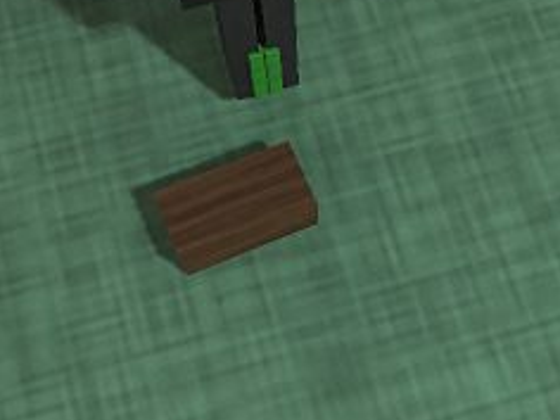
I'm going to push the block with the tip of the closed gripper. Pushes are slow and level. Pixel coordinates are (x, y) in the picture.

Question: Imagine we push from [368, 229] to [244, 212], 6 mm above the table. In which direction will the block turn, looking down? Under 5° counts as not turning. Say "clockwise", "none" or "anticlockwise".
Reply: anticlockwise
